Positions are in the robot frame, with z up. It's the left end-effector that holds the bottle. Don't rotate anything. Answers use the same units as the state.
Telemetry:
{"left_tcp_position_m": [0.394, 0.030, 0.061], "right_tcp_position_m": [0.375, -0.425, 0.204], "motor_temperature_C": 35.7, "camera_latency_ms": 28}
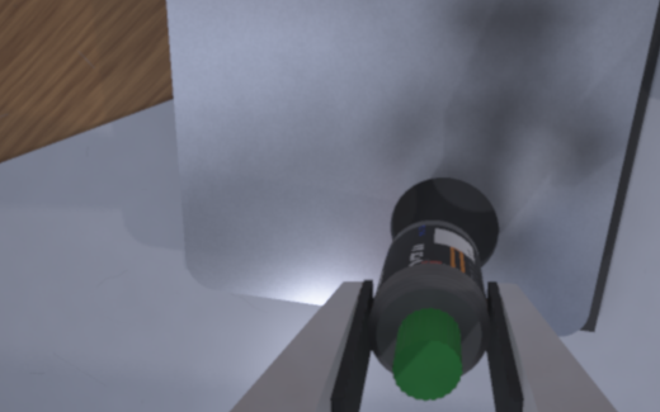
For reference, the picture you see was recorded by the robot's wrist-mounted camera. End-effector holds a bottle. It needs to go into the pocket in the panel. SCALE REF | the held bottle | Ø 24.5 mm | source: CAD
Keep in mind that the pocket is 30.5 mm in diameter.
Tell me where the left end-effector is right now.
[0.394, 0.030, 0.061]
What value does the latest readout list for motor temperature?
35.7 C
